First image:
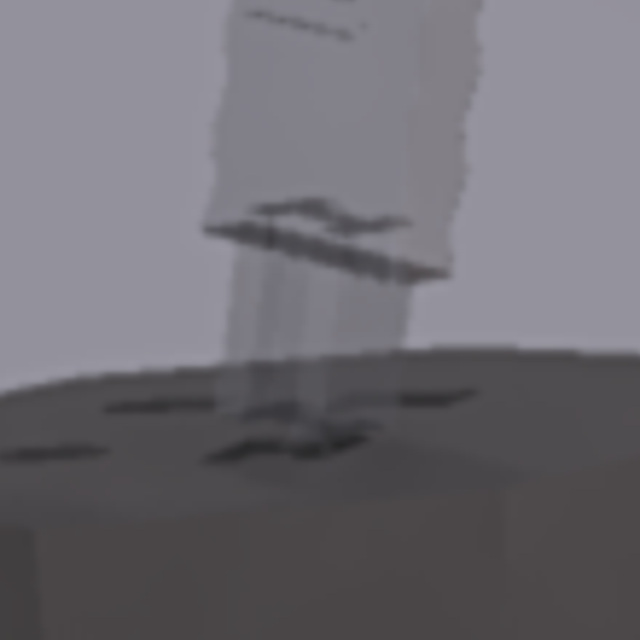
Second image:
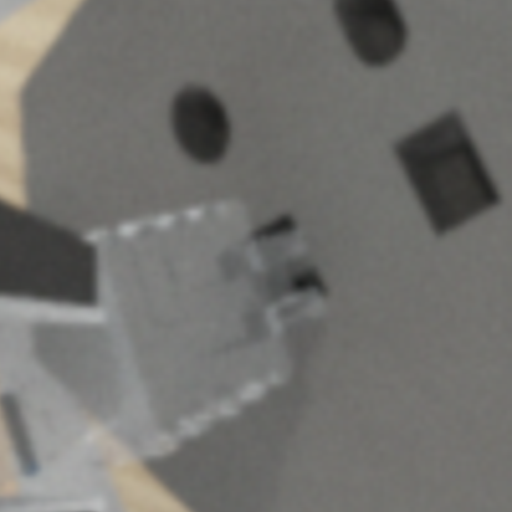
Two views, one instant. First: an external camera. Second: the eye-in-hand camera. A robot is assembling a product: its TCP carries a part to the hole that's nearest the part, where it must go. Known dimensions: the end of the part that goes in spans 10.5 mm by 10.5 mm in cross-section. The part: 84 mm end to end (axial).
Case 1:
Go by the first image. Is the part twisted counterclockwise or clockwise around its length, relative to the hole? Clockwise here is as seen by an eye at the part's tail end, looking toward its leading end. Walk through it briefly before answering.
Across its leading end, its midline runs from (256, 407) to (355, 435)
Matched to the hole, that would run from (249, 409) to (362, 433)
So it's rolled about 13° clockwise
Final answer: Clockwise
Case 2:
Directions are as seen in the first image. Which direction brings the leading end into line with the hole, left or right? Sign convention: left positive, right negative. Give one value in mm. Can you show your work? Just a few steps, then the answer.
Leading end at (305, 421), hole at (285, 449)
Gap along the axis ≈ 2.1 mm
Pushed straight in, it lands at (307, 447)
Its miss has a component of 22.1 px right
Scale that way ≈ 12.32 px/mm
Offset = 22.1 / 12.32 = 1.8 mm
Final answer: 1.8
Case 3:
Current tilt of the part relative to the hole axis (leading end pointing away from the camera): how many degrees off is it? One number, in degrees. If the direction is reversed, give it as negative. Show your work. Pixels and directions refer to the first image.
If it were straight, the part would be seen about 82° from end-on
It's seen about 76° from end-on
Its tail end leans 82 - 76 = 6° closer to the camera, so its leading end points farther from the camera
Final answer: 6
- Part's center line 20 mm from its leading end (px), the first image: (334, 182)
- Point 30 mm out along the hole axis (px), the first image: (256, 83)
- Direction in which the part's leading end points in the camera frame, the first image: [-0.14, 0.97, 0.20]
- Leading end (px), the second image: (274, 281)
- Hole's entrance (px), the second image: (270, 274)
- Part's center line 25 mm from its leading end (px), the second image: (201, 311)
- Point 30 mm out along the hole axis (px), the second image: (157, 251)
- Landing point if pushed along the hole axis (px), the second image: (281, 282)
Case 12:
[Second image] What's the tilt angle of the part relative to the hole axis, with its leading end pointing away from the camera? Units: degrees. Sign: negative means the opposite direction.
7
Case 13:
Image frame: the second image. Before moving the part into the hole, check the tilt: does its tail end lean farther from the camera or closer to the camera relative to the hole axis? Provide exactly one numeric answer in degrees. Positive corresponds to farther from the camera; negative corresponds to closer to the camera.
-7
